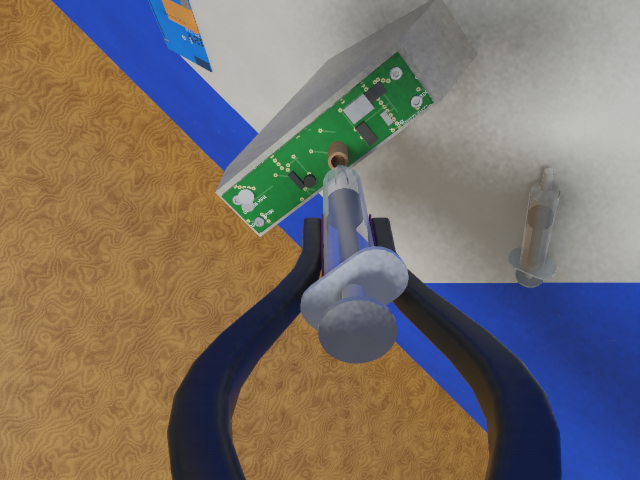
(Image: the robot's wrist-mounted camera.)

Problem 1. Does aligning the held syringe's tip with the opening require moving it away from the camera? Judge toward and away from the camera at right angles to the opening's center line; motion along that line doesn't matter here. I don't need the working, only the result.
Yes
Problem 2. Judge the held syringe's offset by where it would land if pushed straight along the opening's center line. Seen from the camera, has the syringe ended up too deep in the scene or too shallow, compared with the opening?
Too shallow
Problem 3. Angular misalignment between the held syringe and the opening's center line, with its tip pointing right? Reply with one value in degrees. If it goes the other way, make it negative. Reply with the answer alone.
-1
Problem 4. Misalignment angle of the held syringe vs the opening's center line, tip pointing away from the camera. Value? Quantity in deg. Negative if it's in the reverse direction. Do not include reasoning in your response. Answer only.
2
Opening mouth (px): (338, 161)
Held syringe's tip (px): (340, 169)
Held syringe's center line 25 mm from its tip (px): (343, 194)
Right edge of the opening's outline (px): (345, 161)
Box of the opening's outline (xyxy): [331, 154, 345, 168]
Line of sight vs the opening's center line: 21°
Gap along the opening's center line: 13 mm
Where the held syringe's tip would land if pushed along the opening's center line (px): (339, 158)
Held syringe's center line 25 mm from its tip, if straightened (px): (342, 196)
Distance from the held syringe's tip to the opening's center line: 2 mm
